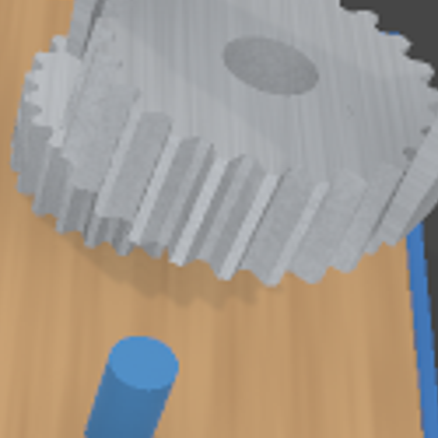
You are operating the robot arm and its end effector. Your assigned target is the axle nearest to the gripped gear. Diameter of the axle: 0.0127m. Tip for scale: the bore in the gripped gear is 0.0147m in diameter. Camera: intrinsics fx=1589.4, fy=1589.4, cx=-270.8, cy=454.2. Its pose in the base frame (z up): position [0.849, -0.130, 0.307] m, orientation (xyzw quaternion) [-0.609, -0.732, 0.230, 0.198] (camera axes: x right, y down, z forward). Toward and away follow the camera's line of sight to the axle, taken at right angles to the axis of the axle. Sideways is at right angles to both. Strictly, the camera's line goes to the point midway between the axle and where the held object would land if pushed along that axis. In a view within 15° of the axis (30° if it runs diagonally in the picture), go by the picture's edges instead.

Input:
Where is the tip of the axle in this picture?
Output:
[143, 362]

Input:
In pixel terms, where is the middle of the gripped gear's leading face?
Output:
[223, 169]

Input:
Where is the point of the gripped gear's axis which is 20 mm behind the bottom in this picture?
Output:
[270, 66]

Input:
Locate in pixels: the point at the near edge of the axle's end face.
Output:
[134, 387]

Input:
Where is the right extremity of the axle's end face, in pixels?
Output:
[177, 373]

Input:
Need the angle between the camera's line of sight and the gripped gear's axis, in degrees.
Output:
55 deg

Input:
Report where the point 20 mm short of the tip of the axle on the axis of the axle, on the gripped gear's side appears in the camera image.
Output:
[169, 290]

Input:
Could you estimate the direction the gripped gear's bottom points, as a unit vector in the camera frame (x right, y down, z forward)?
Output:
[-0.11, 0.64, 0.76]

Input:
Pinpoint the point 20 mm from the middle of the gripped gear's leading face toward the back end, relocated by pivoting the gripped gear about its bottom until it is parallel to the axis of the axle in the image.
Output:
[258, 72]

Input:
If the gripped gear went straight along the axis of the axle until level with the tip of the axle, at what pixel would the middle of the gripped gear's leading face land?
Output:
[157, 351]

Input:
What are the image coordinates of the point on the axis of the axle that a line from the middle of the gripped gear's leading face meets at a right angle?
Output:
[208, 180]

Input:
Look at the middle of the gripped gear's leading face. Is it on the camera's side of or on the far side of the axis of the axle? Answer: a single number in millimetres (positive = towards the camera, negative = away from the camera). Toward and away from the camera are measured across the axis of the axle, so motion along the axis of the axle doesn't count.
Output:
-3.5

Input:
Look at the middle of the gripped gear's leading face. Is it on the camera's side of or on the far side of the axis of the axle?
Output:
far side

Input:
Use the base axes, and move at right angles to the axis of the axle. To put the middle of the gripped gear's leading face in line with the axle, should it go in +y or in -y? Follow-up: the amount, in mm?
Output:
-y, 2.4 mm

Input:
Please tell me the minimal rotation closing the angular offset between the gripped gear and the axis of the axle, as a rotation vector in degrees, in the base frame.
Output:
[5, 6, 0]

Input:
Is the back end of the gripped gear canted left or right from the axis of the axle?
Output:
right

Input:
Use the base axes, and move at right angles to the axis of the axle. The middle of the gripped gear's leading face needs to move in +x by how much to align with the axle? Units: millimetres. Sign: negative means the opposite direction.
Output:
+3.1

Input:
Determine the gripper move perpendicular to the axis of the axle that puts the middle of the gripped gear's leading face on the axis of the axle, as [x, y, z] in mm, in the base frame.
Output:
[3.1, -2.4, 0.0]

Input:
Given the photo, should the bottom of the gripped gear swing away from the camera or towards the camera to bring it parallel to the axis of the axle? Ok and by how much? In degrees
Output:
away, 7 deg

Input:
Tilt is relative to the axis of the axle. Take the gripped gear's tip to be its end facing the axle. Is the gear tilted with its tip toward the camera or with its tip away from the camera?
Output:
It's tilted 7° with its tip toward the camera.

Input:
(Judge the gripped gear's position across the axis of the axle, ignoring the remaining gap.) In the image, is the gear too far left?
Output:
No

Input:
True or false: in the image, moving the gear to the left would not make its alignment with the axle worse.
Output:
True
